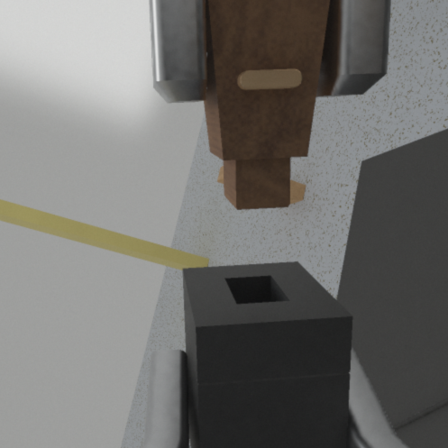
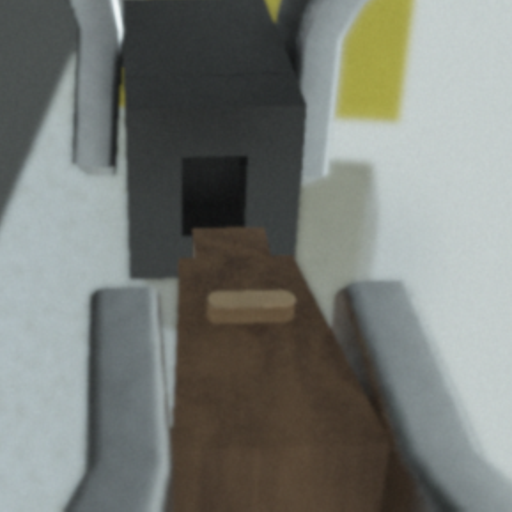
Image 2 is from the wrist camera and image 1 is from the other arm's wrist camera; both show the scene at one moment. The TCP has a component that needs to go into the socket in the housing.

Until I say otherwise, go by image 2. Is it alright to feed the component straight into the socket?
Yes. It's lined up and straight, so slide it straight in.
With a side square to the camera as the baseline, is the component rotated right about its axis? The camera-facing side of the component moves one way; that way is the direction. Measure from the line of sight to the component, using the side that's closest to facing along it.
Yes
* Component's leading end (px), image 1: (254, 201)
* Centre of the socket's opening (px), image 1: (255, 288)
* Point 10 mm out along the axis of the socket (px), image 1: (254, 215)
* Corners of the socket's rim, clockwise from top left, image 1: (224, 278), (270, 275), (290, 300), (236, 304)
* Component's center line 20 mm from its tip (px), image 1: (253, 35)
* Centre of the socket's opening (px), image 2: (213, 196)
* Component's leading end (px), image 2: (226, 268)
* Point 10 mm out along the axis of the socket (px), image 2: (224, 256)
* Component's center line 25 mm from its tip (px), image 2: (266, 494)
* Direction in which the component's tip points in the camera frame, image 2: [-0.01, -0.44, 0.90]
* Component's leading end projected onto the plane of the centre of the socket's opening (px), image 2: (213, 196)
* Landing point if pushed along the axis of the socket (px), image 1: (255, 288)
